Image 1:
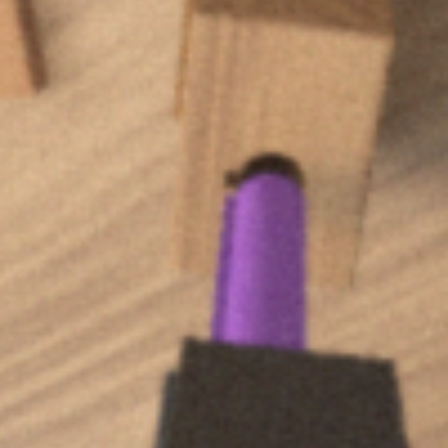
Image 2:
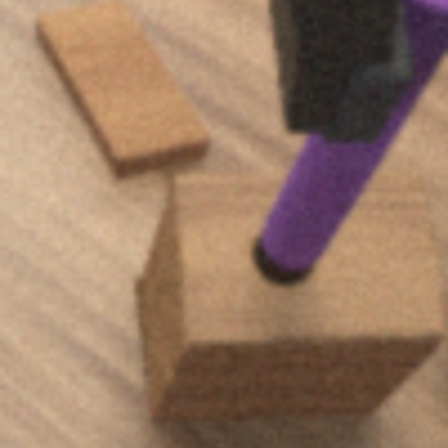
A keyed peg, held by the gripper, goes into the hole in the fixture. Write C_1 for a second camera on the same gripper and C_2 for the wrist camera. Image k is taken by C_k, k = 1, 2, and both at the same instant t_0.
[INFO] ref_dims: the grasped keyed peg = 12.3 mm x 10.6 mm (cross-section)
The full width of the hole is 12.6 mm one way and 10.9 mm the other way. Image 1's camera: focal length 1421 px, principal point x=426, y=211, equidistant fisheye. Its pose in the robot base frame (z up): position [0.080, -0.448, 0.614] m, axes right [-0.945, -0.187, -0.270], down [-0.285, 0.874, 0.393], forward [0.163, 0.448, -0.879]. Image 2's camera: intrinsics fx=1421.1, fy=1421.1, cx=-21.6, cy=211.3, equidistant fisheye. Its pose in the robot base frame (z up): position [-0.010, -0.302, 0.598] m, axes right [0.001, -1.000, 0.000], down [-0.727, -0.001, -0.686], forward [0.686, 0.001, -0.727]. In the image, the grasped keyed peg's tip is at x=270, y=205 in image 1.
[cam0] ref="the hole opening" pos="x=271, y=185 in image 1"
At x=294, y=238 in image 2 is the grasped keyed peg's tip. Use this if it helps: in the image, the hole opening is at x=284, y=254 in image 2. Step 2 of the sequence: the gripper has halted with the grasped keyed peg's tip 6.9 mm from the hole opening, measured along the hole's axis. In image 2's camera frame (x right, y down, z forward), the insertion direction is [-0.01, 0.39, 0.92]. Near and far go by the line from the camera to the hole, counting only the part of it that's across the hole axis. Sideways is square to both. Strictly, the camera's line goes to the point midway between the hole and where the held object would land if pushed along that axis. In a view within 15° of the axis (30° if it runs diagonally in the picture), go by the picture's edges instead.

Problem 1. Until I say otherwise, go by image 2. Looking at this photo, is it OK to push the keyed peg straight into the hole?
Yes. It's lined up and straight, so push it straight in.
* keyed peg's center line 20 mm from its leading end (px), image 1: x=268, y=273
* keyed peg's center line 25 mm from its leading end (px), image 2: x=331, y=171
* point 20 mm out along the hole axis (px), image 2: x=312, y=205
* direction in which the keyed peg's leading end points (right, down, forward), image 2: [-0.01, 0.39, 0.92]
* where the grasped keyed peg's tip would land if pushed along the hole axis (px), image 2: x=285, y=254
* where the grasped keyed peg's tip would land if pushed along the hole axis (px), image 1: x=271, y=185
